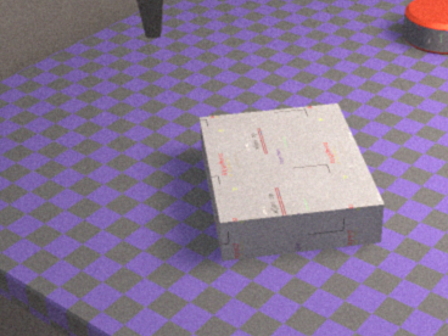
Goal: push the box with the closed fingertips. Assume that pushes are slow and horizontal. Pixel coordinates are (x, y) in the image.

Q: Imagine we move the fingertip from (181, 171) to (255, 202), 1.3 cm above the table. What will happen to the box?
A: It slides, and turns counterclockwise by about 15° (seen from above).
